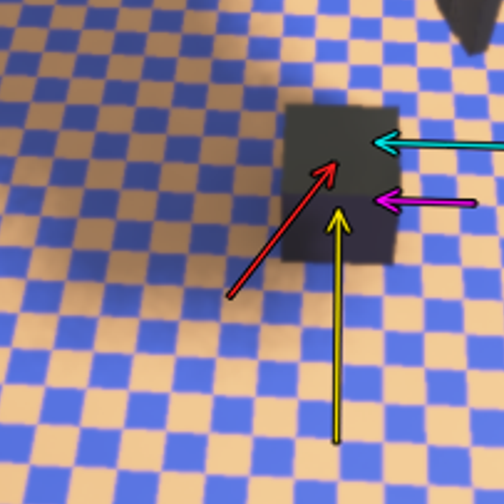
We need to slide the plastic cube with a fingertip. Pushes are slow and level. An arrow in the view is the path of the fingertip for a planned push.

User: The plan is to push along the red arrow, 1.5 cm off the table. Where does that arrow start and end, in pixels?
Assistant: From [229, 296] to [334, 164]

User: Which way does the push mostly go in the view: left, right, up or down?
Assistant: up

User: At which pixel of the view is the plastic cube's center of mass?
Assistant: [339, 184]

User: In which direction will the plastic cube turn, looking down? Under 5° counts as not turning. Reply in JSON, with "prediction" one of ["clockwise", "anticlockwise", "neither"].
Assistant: {"prediction": "clockwise"}
